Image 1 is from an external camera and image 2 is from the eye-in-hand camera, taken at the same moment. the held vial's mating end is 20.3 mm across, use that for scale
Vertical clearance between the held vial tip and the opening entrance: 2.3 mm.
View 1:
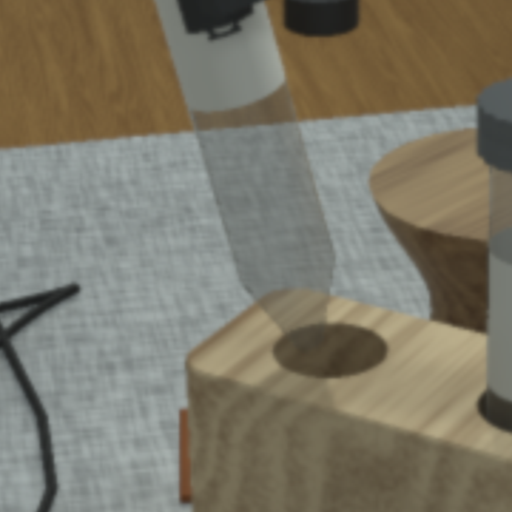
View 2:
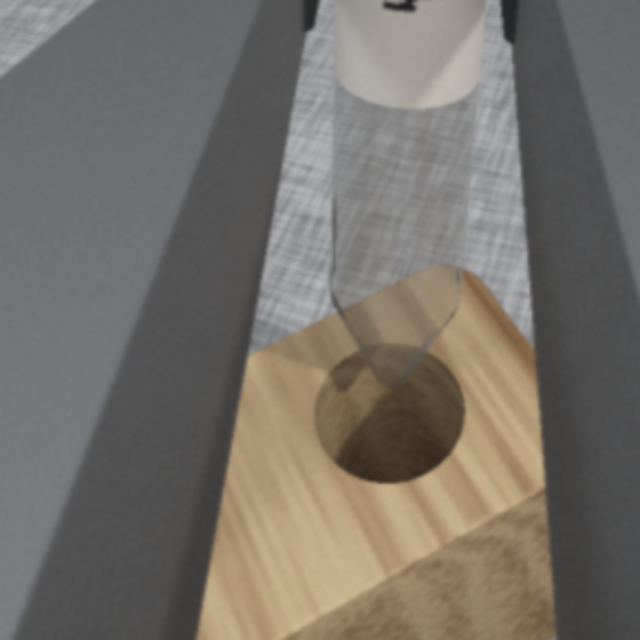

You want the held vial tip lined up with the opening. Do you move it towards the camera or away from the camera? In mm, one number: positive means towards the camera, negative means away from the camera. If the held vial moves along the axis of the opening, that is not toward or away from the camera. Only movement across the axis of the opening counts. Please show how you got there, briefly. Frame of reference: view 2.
View 2: tip at [390, 375], opening at [389, 409]
View 1: tip at [309, 344], opening at [330, 349]
Let g be the gap along the axis, d the offset away from view 2's camera, and s the offset to the right in view 2
s ≈ 1.1 mm
In view 2 it looks 5.0 mm out along the axis: 0.51 g + 0.86 d = 5.0
In view 1 it looks 1.1 mm out along the axis: 0.88 g - 0.3 d + 0.37 s = 1.1
Solving: g = 2.3 mm, d = 4.4 mm
Final answer: 4.4

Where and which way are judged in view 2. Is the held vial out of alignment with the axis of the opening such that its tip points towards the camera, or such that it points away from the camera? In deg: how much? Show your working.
Tip at [390, 375]
50 mm back along its center line: [403, 121]
If it were straight, that would be at [357, 167]
The difference has a component of 45.4 px away from the camera
At about 5.28 px/mm, that's 45.4 / 5.28 = 8.6 mm
Its upper end leans asin(8.6 / 50) = 10° that way, so its tip points towards the camera
Final answer: towards, 10°
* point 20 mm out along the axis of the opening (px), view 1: [328, 264]
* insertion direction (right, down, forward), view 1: [0.02, 0.92, 0.40]
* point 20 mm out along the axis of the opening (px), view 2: [377, 336]
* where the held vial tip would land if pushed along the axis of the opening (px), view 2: [391, 383]
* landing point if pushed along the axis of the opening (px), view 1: [310, 354]
